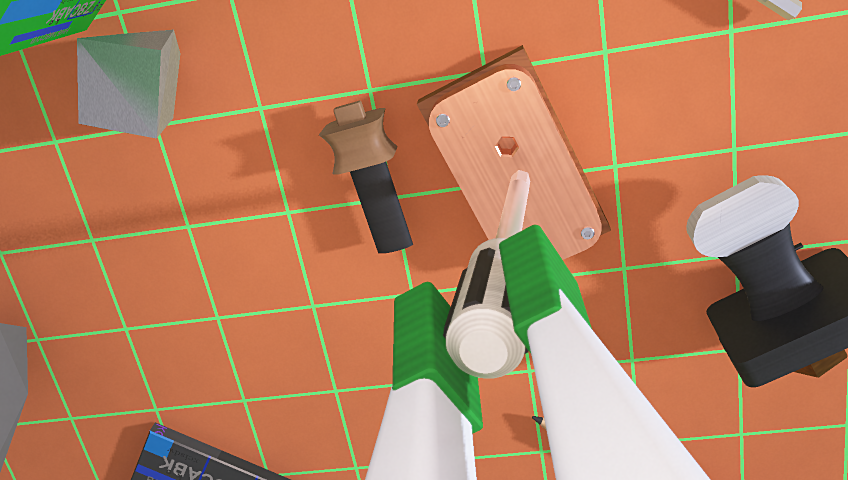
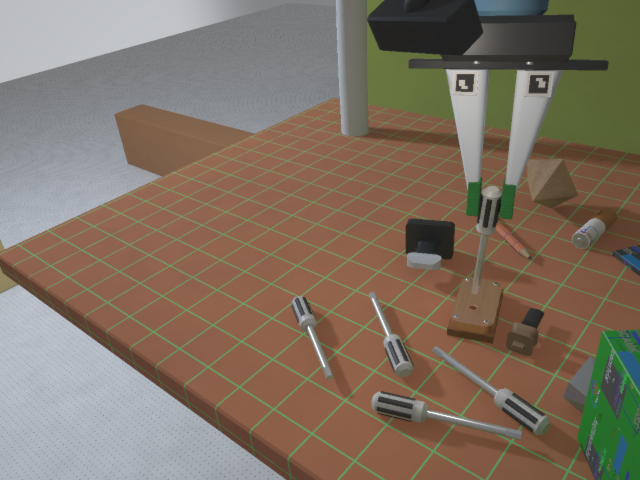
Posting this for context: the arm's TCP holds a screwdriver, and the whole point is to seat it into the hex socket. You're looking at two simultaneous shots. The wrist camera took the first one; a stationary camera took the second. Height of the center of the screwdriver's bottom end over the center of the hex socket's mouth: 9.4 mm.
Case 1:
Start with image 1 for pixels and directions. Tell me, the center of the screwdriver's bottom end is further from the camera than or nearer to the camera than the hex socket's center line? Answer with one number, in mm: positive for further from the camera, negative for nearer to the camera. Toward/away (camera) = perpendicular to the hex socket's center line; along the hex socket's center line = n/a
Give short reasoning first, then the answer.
Image 1: leading end at (520, 178), hex socket at (507, 146)
Image 2: leading end at (474, 292), hex socket at (473, 307)
Let g be the gap along the axis, d the offset away from image 1's camera, and s the offset to the right in image 1
s ≈ 3.6 mm
In image 1 it looks 9.8 mm out along the axis: 0.28 g + 0.96 d - 0.03 s = 9.8
In image 2 it looks 12.5 mm out along the axis: 0.79 g + 0.54 d + 0.3 s = 12.5
Solving: g = 9.2 mm, d = 7.6 mm
=> +7.6
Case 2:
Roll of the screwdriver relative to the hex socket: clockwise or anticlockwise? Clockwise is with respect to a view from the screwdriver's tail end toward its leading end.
Clockwise
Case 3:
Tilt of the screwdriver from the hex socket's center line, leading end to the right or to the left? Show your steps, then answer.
Leading end at (520, 178)
50 mm back along its center line: (507, 240)
If it were straight, that would be at (526, 244)
The difference has a component of 18.9 px to the left
At about 4.11 px/mm, that's 18.9 / 4.11 = 4.6 mm
Its tail end leans asin(4.6 / 50) = 5° that way, so its leading end points to the right
=> Right
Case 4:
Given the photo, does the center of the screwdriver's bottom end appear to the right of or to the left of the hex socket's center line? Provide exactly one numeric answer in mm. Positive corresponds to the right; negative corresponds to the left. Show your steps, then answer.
Leading end at (520, 178), hex socket at (507, 146)
Gap along the axis ≈ 9.4 mm
Pushed straight in, it lands at (520, 169)
Its miss has a component of 11.5 px to the right
Scale that way ≈ 3.2 px/mm
Offset = 11.5 / 3.2 = 3.6 mm
=> +3.6
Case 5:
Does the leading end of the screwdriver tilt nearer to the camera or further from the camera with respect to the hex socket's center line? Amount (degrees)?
Further, 2°
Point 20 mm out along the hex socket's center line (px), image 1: (507, 166)
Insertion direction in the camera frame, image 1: [0.09, -0.40, 0.91]
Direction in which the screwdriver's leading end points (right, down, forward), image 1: [0.18, -0.38, 0.91]
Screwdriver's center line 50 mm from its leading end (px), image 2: (483, 246)
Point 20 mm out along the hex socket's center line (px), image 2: (474, 288)
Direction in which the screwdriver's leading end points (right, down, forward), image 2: [0.03, 0.80, 0.59]
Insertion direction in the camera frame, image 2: [0.08, 0.85, 0.52]
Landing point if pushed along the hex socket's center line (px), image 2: (474, 301)
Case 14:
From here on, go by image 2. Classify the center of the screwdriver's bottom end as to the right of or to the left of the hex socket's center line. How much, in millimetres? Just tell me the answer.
Right, 0.5 mm
